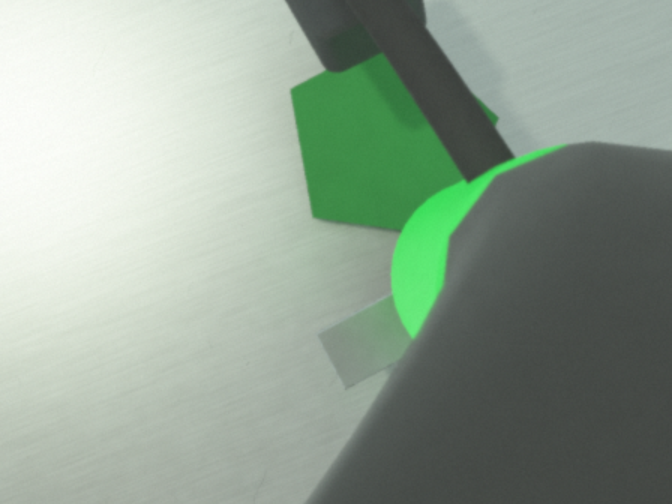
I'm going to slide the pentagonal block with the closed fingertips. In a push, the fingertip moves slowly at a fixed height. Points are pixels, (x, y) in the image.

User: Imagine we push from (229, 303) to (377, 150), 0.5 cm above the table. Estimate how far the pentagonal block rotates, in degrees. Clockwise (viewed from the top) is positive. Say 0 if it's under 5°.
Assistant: 0
